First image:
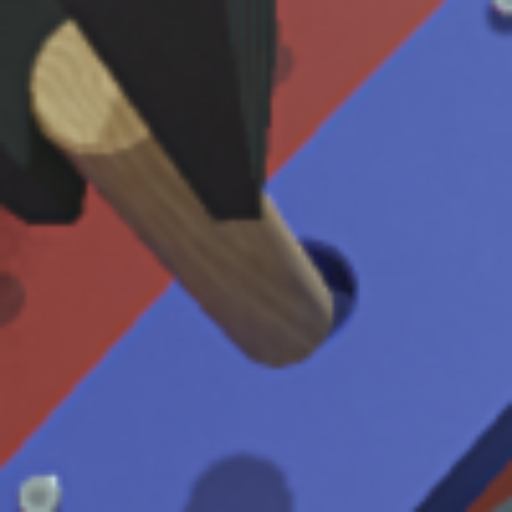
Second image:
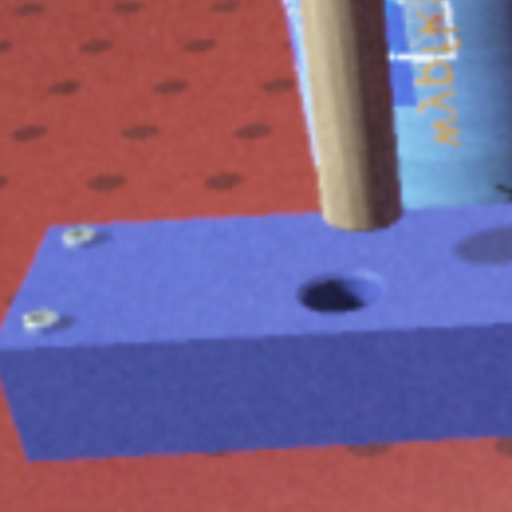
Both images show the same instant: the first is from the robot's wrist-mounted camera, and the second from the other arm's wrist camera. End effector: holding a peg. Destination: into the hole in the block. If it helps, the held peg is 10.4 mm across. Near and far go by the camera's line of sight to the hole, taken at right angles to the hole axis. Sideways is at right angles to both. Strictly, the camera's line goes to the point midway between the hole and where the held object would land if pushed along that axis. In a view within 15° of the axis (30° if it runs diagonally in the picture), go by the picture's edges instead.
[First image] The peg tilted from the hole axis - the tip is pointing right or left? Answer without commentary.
right
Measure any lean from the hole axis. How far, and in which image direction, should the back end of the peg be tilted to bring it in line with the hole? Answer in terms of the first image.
2° to the right
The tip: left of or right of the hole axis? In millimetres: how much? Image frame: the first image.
2.6 mm left
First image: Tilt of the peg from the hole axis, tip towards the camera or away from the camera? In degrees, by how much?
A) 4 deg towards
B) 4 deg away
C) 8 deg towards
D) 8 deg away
B
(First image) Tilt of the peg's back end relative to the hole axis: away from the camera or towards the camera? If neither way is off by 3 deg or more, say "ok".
towards
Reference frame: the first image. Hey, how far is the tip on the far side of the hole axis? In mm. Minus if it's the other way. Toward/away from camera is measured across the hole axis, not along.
-4.5
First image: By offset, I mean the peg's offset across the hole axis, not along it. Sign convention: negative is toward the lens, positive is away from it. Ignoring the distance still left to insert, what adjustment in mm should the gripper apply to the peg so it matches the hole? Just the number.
4.5
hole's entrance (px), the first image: [299, 294]
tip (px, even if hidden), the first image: [280, 316]
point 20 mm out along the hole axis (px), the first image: [261, 221]
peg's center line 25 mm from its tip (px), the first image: [223, 241]
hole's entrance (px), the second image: [342, 290]
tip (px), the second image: [363, 217]
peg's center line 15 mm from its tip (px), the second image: [352, 103]
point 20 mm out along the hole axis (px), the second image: [315, 145]
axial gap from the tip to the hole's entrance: 8.5 mm
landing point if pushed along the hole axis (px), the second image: [374, 277]
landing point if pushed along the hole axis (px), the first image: [296, 344]
